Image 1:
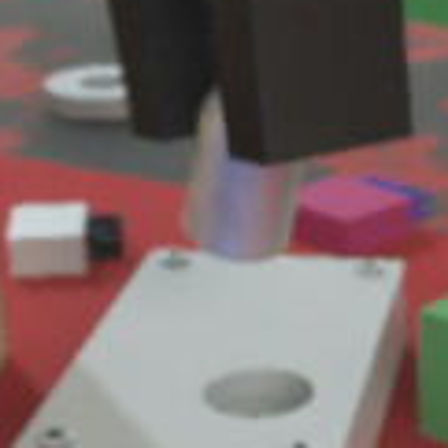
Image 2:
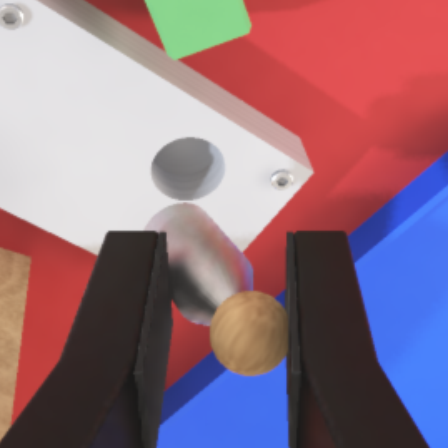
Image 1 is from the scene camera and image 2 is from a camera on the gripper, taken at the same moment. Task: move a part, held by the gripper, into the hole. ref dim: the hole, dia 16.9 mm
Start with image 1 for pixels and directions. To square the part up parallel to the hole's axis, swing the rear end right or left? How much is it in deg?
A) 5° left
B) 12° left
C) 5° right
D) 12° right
B
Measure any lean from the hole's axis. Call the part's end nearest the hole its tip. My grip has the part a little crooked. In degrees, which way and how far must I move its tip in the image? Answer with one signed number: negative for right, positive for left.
-12°
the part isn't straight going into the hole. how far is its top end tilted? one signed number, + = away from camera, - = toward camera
-14°
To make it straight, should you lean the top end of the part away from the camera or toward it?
away
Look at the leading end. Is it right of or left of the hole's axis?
left
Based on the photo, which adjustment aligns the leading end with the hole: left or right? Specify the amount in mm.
2 mm right
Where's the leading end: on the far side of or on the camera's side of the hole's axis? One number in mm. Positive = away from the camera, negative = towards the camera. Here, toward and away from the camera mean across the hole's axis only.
+4
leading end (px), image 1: [235, 234]
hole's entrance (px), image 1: [258, 392]
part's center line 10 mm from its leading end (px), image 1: [246, 175]
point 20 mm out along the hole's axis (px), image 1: [251, 267]
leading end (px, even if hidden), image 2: [175, 235]
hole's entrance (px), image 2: [188, 169]
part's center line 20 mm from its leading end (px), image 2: [217, 289]
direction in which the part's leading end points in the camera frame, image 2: [-0.46, -0.37, 0.81]
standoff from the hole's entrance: 24 mm
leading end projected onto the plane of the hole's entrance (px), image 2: [167, 171]
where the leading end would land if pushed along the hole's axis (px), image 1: [244, 381]
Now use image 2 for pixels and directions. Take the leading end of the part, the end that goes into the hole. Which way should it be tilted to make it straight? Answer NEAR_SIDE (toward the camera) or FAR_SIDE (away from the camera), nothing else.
NEAR_SIDE
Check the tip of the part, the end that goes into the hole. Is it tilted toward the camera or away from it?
Away from it
